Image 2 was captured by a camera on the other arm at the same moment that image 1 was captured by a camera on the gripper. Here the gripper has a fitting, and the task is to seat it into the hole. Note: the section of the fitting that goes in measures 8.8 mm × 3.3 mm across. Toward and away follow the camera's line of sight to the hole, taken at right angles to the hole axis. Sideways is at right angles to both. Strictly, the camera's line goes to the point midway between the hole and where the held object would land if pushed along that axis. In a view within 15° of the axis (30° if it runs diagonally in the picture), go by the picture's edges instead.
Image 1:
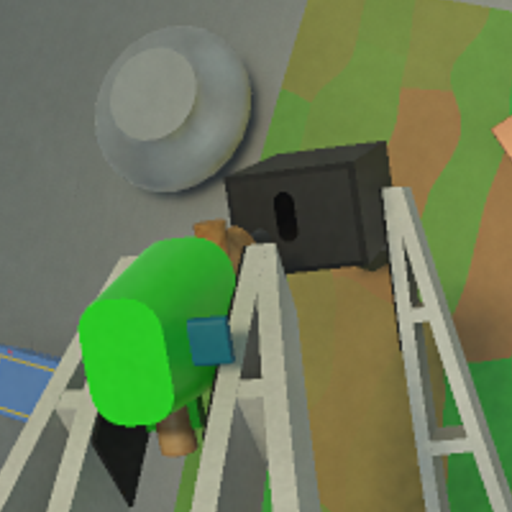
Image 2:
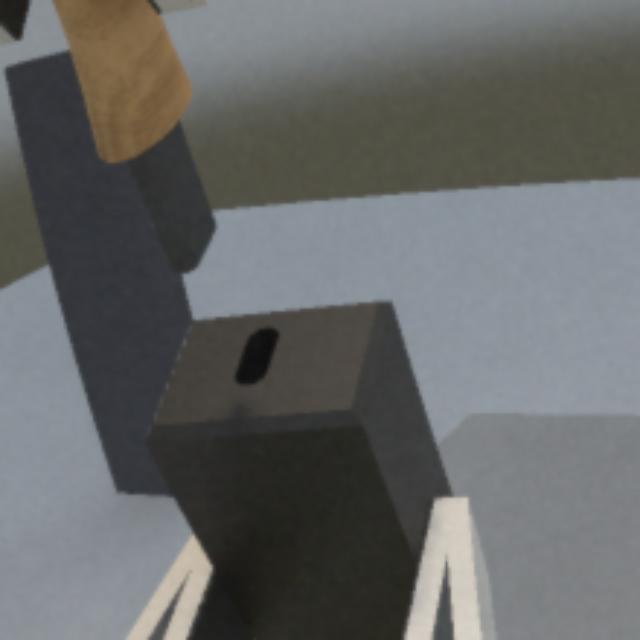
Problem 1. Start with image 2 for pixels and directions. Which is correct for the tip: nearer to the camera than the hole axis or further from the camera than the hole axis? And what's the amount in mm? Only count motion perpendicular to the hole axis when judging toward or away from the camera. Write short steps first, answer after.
Image 2: tip at [194, 248], hole at [257, 355]
Image 1: tip at [263, 254], hole at [285, 217]
Let g be the gap along the axis, d the offset away from image 2's camera, and s the offset to the right in image 2
s ≈ -2.0 mm
In image 2 it looks 12.4 mm out along the axis: 0.8 g + 0.6 d + 0.01 s = 12.4
In image 1 it looks 3.0 mm across the axis (down is positive): -1.0 d - 0.03 s = 3.0
Solving: g = 17.7 mm, d = -2.9 mm
Answer: 2.9 mm nearer
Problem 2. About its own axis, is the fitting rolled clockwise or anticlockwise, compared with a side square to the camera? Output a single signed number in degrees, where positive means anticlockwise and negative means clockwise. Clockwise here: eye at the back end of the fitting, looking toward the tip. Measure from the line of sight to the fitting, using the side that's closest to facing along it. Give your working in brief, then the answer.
Across its tip, its midline runs from [180, 249] to [208, 246]
Square to the camera, that would run from [180, 254] to [208, 241]
So it's rolled about 30° clockwise
Answer: -30
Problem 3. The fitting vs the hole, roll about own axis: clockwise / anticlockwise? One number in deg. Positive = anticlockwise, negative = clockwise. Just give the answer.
-1
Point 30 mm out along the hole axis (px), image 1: [243, 246]
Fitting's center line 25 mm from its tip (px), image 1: [222, 286]
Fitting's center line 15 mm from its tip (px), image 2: [146, 120]
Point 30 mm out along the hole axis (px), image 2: [171, 123]
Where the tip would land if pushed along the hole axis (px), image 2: [246, 378]
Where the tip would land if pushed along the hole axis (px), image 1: [286, 236]
